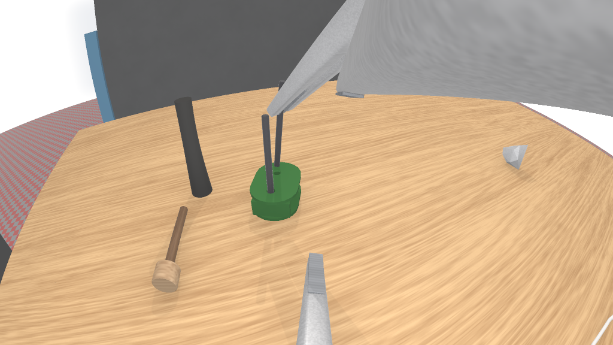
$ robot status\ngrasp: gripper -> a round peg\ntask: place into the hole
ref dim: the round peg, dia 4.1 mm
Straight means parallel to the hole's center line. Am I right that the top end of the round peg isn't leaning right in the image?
No
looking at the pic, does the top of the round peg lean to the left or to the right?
right
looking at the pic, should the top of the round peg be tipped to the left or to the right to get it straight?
left
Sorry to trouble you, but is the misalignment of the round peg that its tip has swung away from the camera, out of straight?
Yes
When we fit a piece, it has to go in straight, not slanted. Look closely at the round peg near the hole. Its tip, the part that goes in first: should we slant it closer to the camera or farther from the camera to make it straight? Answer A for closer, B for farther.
A
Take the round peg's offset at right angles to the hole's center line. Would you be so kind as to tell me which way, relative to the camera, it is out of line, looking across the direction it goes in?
Away from the camera
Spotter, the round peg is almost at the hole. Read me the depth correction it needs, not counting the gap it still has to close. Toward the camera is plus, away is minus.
+8.4 mm
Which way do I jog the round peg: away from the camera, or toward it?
toward
